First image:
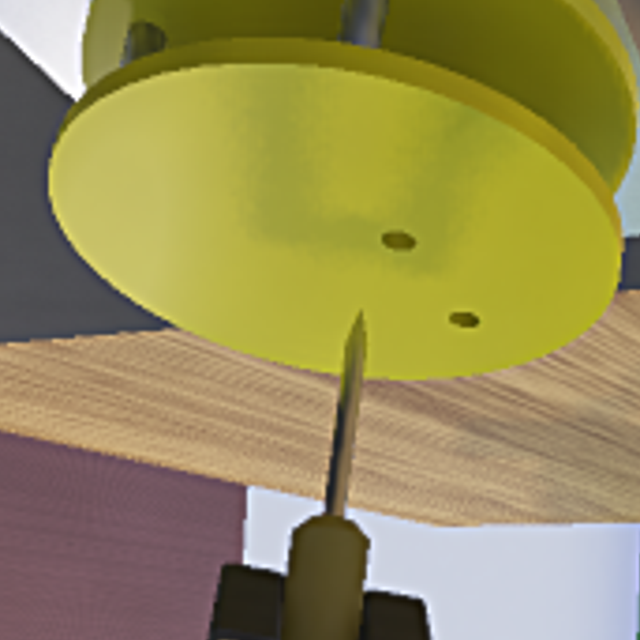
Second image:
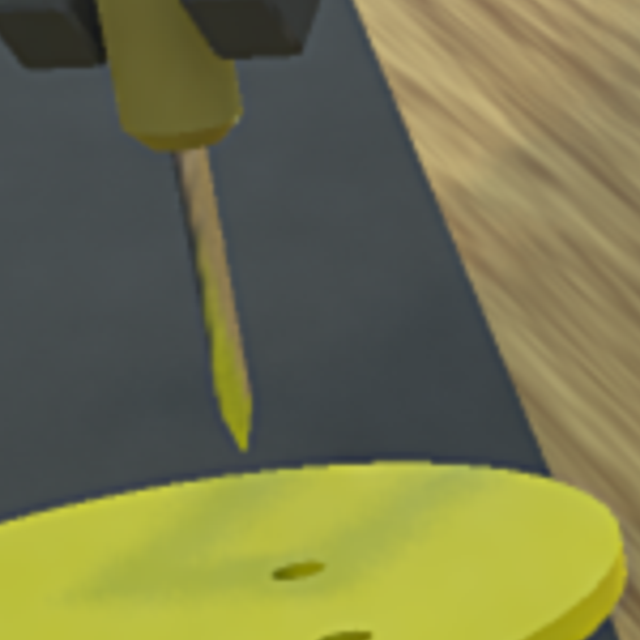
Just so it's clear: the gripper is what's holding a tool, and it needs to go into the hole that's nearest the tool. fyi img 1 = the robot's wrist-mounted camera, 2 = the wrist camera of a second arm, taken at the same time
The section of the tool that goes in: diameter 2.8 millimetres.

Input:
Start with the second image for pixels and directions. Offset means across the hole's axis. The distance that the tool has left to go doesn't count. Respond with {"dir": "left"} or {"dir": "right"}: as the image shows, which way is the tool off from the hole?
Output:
{"dir": "left"}
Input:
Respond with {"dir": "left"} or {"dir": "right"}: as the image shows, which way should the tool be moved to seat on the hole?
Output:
{"dir": "right"}
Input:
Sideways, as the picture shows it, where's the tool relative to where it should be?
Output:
Too far left
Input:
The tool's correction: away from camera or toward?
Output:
Toward the camera.
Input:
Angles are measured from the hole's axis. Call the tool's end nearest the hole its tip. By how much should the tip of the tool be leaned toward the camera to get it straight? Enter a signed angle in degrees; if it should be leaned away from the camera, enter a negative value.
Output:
4°
